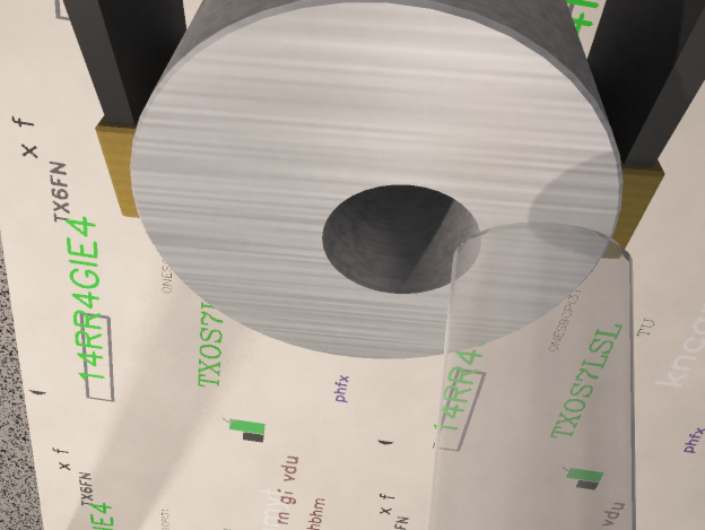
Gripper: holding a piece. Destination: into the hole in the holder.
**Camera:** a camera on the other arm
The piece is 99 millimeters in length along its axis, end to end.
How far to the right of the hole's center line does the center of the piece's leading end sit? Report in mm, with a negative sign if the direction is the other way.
+15.2
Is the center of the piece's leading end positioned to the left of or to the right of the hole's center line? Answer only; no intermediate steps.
Right
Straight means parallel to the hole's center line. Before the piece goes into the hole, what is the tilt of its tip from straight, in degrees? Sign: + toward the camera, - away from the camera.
+19.6°
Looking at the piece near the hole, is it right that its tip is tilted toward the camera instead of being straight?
Yes
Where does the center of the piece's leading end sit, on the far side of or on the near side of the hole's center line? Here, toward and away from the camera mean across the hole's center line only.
Near side
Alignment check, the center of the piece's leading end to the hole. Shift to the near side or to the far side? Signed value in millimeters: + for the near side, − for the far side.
-6.5
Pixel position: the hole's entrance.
(400, 244)
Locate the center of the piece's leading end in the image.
(539, 255)
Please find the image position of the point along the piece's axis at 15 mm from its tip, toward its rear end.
(532, 403)
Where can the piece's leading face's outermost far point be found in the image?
(535, 281)
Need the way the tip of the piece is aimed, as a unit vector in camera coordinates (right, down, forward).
[0.15, -0.93, 0.33]
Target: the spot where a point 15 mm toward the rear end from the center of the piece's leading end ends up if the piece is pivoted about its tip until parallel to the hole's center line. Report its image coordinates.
(562, 386)
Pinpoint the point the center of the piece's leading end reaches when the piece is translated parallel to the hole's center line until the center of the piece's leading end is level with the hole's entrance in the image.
(528, 196)
